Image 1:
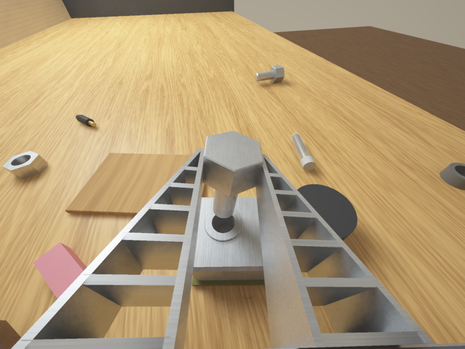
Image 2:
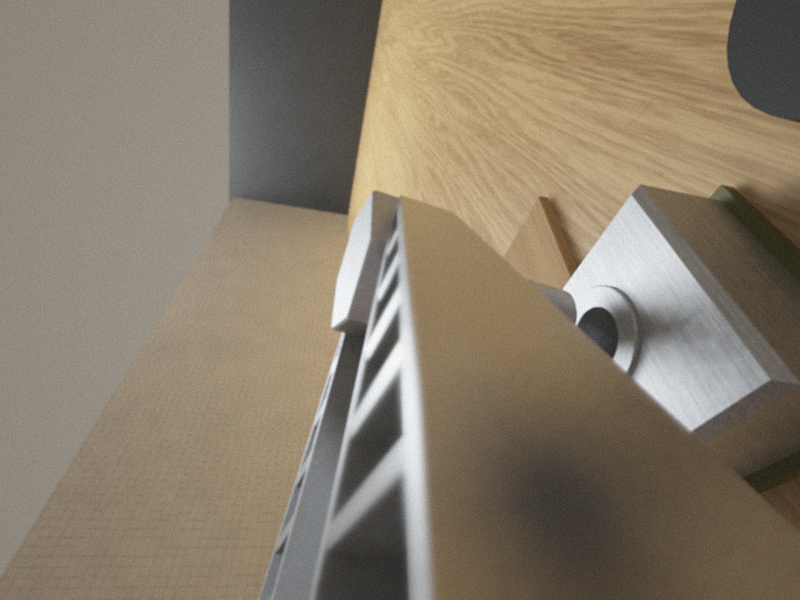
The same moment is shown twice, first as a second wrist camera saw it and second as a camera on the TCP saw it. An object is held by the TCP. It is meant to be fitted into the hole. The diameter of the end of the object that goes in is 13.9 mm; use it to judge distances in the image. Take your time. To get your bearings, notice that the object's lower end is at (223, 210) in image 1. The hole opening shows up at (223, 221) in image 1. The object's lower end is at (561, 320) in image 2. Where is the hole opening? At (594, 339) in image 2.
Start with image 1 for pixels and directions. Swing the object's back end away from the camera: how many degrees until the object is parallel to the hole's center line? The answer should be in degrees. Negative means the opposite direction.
-1

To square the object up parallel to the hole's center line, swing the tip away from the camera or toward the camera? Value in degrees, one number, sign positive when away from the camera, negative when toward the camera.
1

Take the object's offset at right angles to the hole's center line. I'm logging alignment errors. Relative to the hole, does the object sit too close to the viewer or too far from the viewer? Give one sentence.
It sits too far from the viewer.

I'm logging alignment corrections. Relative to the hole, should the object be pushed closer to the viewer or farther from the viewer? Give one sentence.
It should be pushed closer to the viewer.

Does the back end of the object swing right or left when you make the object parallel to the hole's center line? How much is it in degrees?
Left, 8°

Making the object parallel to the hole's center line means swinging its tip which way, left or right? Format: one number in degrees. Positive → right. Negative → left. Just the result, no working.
8
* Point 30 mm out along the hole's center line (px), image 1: (220, 195)
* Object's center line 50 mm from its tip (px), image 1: (233, 150)
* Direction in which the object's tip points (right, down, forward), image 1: [-0.13, 0.69, 0.71]
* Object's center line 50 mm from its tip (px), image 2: (358, 264)
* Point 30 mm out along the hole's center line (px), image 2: (472, 325)
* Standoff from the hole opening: 6.8 mm
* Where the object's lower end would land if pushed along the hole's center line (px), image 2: (587, 323)
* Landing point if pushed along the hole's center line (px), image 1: (223, 215)

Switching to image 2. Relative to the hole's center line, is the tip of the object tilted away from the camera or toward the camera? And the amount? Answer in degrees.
Away, 5°
